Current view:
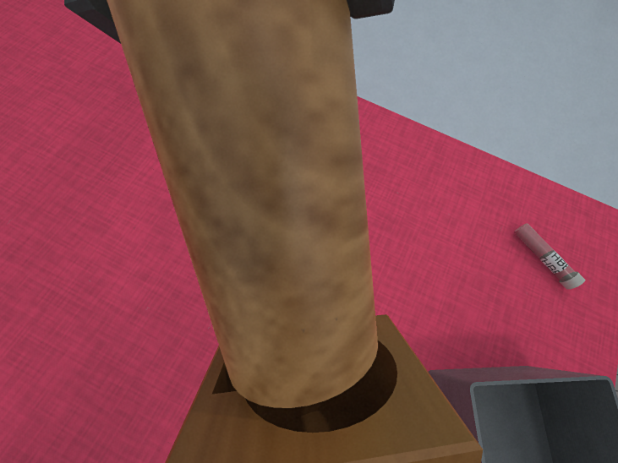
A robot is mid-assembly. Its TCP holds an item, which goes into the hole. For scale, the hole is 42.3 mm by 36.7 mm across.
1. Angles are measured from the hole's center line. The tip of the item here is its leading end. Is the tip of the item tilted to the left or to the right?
The tip is tilted to the right.
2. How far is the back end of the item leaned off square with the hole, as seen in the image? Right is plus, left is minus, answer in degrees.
-5°
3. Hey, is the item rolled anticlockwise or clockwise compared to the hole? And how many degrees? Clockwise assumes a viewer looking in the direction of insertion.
30° clockwise
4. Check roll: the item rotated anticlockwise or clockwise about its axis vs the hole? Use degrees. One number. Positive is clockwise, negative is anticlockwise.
+30
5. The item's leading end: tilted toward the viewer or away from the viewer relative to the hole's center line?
away
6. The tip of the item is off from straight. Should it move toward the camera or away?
toward
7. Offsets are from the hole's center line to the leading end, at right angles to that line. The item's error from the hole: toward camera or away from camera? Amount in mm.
Away from camera, 1.6 mm.
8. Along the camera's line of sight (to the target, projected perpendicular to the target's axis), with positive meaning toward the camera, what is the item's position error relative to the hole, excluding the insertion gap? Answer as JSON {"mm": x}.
{"mm": -1.6}
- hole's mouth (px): (320, 364)
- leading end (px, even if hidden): (305, 348)
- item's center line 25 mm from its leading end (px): (286, 252)
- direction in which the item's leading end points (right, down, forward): [0.13, 0.93, 0.33]
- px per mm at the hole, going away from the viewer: 2.7
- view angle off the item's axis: 53°
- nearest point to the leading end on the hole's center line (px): (319, 351)
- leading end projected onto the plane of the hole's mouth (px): (306, 362)
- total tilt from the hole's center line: 6°
